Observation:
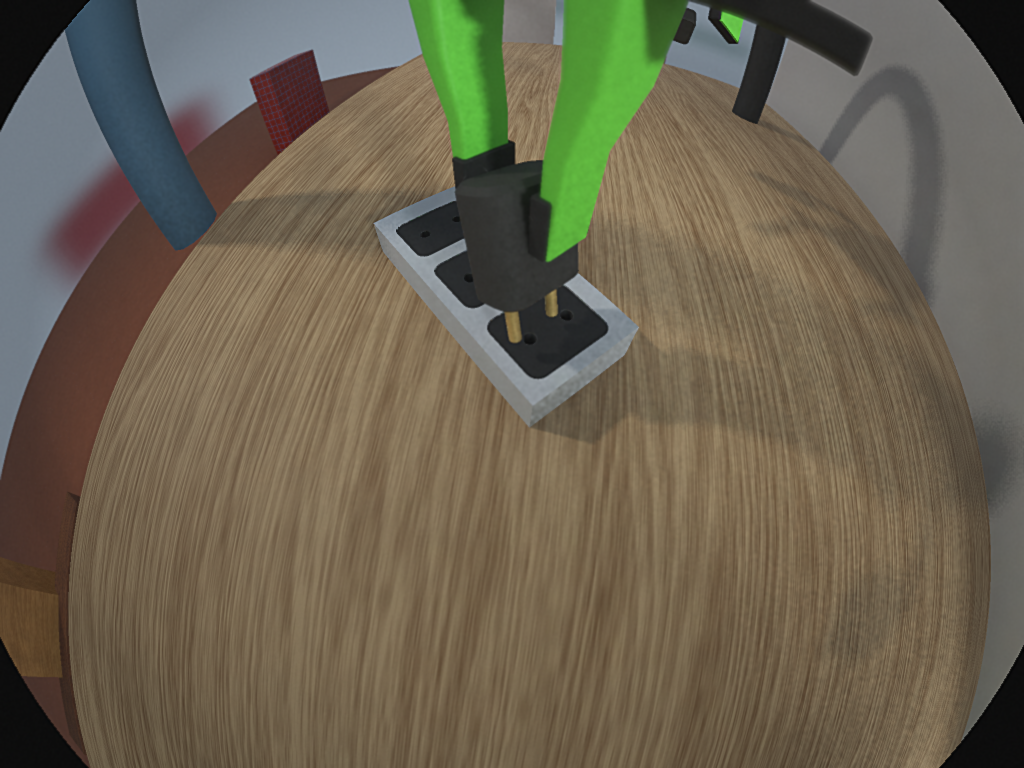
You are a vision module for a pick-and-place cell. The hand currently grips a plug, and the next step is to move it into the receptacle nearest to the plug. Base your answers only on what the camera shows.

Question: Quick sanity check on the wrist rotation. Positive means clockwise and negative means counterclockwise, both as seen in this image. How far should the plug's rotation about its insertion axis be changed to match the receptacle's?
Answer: 7°
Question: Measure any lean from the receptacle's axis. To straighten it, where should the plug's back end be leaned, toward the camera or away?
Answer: It should be leaned toward the camera.
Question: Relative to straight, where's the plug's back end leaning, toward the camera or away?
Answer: It's leaning away from the camera.
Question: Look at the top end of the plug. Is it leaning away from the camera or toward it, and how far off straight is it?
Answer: Away from the camera, 15 degrees
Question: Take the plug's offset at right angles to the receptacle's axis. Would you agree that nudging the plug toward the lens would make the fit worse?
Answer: Yes
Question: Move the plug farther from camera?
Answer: Yes
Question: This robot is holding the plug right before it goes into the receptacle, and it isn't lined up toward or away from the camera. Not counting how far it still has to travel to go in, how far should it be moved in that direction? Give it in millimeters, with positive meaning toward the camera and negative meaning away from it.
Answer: -6.3 mm
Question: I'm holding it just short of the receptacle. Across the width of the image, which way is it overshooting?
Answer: To the left.
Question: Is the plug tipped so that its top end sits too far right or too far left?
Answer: left
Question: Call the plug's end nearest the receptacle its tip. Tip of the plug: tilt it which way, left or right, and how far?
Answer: 10° to the left
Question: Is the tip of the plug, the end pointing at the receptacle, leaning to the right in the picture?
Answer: Yes
